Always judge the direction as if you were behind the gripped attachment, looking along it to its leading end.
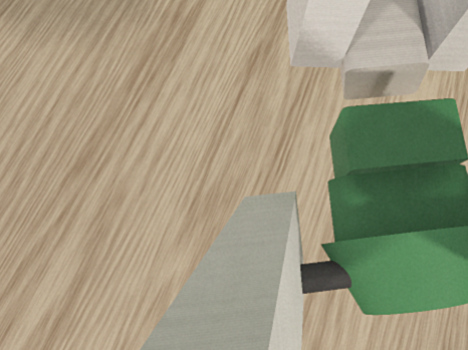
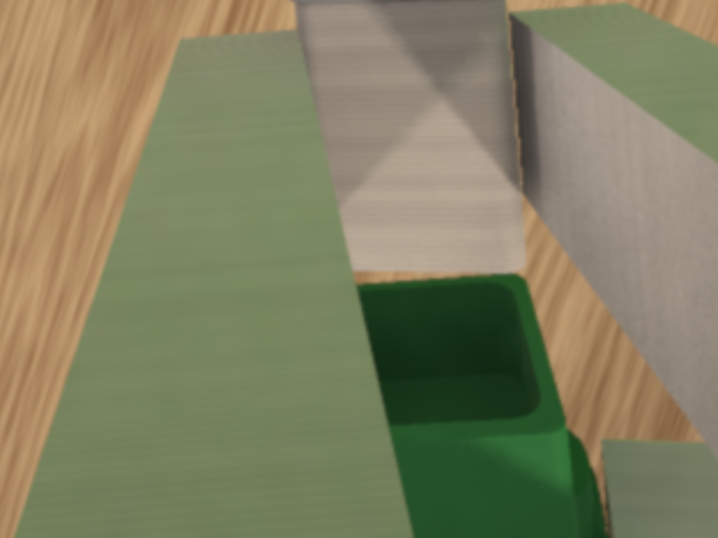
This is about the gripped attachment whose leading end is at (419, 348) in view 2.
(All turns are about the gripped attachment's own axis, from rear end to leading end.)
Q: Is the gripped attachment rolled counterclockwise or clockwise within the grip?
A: clockwise
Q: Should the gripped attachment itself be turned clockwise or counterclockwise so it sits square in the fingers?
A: counterclockwise
